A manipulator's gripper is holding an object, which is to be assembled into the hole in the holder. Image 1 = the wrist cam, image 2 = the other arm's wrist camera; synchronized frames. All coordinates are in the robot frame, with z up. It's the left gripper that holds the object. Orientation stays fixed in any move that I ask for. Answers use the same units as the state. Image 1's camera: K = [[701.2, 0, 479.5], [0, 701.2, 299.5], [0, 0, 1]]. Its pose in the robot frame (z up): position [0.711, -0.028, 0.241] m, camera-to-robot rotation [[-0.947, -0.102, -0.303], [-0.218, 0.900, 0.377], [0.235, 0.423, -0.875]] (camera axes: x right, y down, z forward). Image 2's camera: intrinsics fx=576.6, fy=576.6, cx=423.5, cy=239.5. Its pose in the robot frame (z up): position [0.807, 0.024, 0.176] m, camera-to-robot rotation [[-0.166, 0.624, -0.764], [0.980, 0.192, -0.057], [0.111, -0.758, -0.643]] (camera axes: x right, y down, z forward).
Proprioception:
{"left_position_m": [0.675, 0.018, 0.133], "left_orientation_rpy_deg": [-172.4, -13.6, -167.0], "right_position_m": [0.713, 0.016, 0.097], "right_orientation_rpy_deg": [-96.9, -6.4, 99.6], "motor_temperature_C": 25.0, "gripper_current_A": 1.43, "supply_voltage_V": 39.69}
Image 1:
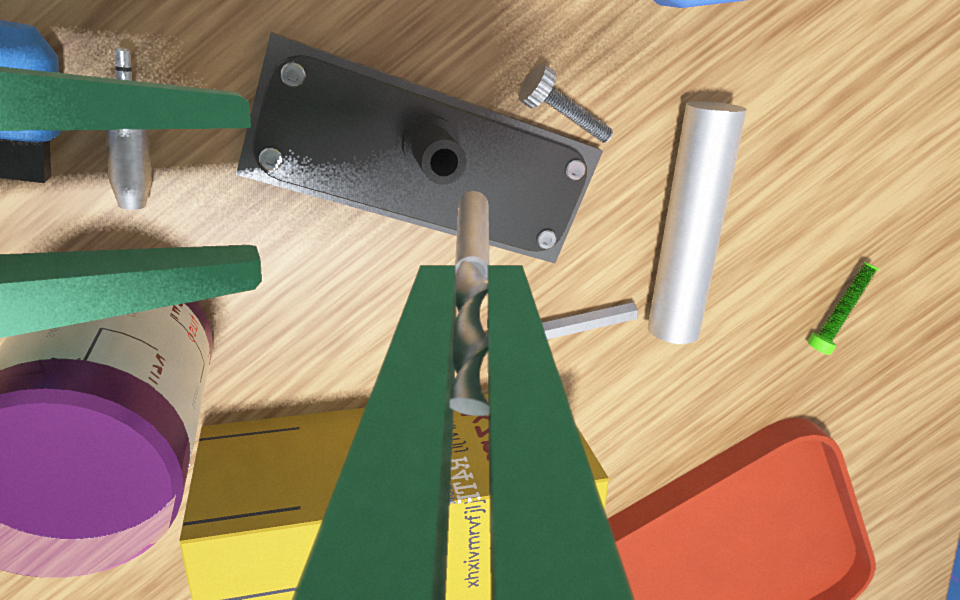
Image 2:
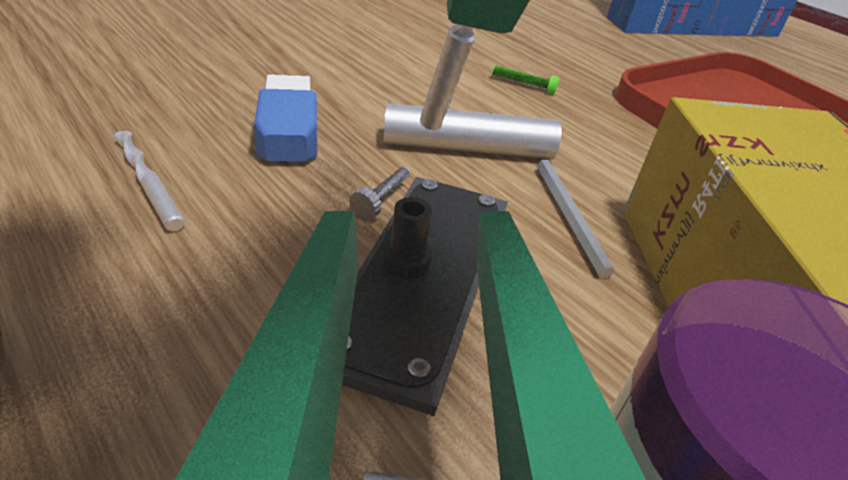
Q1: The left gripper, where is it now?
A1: [0.675, 0.018, 0.133]

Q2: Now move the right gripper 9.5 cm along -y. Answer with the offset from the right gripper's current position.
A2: [0.000, -0.095, 0.000]
